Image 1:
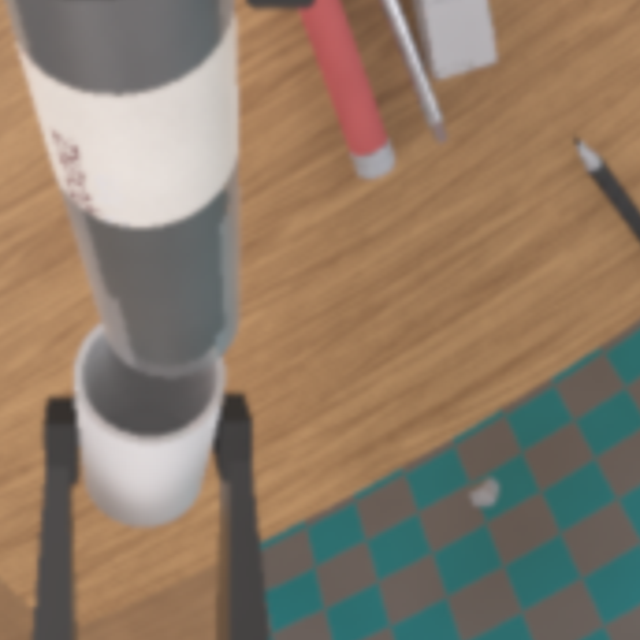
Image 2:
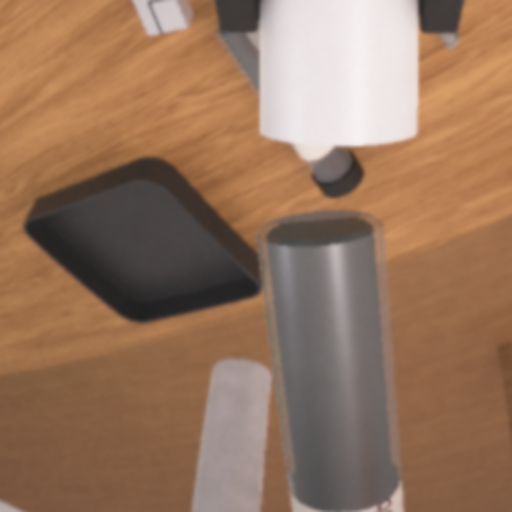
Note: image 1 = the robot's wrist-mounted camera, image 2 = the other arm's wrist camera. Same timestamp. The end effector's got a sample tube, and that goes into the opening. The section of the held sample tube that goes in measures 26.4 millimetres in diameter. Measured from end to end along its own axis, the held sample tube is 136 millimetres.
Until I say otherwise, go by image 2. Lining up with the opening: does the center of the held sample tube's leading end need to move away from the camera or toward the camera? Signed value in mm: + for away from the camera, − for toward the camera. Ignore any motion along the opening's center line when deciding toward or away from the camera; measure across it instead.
-4
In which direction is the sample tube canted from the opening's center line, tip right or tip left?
left
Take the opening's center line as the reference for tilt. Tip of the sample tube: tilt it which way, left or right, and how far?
5° to the right
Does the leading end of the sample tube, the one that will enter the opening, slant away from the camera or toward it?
away
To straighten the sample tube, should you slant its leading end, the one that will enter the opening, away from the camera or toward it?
toward
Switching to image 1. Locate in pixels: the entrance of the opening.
[149, 374]
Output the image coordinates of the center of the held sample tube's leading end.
[171, 314]
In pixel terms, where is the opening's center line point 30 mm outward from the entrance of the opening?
[153, 316]
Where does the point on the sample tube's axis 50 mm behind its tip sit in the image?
[153, 198]
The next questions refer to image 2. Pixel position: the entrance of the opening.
[338, 131]
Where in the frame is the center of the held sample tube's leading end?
[319, 223]
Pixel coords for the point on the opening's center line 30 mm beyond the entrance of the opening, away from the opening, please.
[337, 272]
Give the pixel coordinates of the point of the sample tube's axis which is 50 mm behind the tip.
[338, 423]
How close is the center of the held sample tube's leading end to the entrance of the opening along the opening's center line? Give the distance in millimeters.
21 mm
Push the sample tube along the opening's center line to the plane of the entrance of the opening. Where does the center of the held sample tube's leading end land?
[319, 127]
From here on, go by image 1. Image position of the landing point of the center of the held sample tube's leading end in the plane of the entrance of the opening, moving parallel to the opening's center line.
[167, 354]
